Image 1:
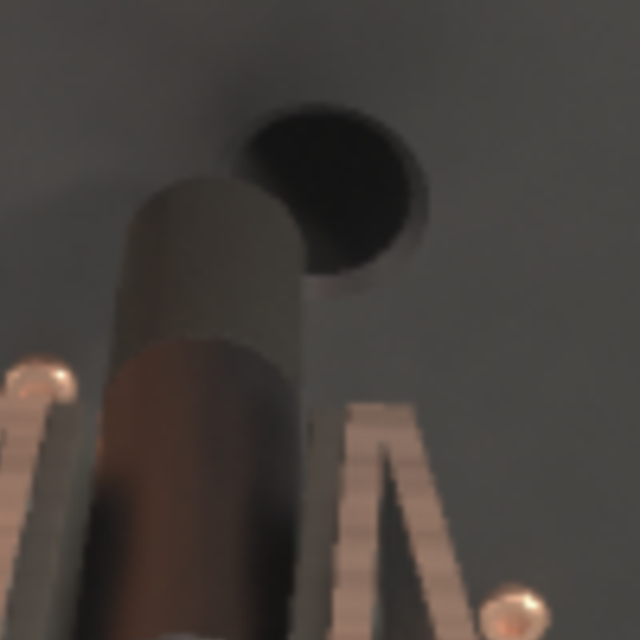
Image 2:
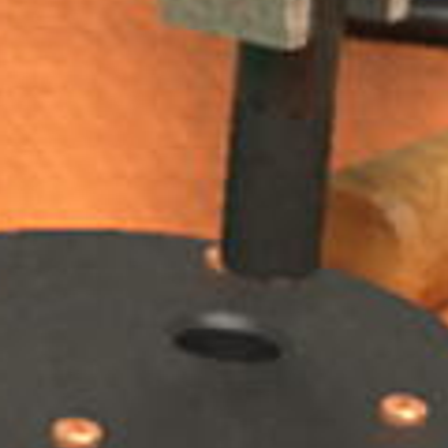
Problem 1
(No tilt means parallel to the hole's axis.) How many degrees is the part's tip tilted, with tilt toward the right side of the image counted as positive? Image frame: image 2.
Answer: 2°

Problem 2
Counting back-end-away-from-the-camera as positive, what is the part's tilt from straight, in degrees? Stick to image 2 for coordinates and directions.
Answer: -2 degrees

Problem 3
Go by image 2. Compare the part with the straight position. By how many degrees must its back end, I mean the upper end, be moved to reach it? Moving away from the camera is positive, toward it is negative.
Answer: +2°

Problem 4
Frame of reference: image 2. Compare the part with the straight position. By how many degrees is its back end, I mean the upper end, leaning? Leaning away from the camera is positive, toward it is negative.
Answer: -2°

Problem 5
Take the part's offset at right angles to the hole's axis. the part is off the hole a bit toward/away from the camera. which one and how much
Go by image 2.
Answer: away, 4.6 mm

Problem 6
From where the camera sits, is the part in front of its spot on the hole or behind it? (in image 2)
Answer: behind

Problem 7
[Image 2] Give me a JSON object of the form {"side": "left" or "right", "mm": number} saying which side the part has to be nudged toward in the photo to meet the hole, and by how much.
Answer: {"side": "left", "mm": 3.2}

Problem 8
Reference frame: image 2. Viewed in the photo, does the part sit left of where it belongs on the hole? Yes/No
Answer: No
